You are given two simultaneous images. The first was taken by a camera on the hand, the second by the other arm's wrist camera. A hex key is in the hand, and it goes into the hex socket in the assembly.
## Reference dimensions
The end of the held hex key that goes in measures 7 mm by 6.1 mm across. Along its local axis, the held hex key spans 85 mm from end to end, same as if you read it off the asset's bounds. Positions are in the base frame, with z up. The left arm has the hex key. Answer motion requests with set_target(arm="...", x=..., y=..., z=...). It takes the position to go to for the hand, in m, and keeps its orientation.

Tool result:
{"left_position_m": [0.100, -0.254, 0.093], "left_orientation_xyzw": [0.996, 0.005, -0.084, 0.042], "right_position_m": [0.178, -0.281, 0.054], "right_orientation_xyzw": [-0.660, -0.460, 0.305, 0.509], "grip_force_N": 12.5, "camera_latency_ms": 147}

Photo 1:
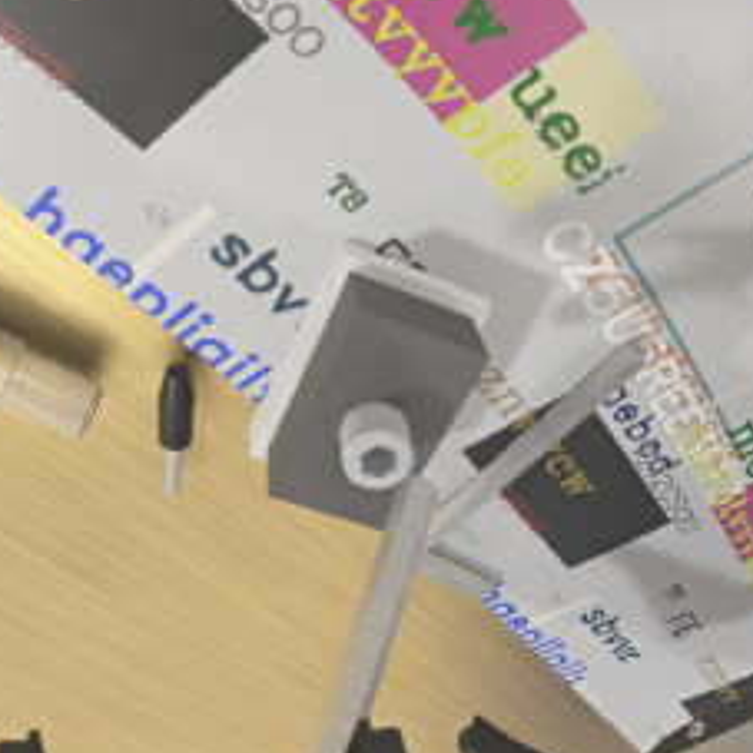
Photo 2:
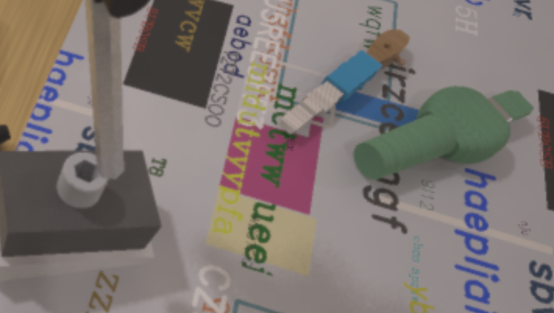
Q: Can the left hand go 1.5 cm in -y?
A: set_target(arm="left", x=0.100, y=-0.269, z=0.093)
